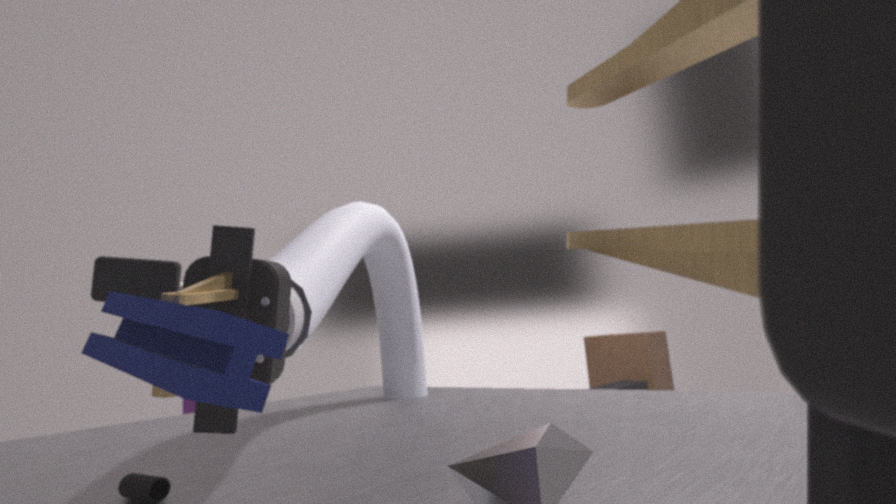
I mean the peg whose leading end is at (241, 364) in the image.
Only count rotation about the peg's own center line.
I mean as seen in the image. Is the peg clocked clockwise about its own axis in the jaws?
yes

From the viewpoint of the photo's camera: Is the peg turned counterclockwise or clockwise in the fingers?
clockwise

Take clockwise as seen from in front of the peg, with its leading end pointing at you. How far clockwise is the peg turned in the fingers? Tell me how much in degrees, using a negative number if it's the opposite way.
17.4

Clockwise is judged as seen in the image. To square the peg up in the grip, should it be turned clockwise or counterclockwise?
counterclockwise
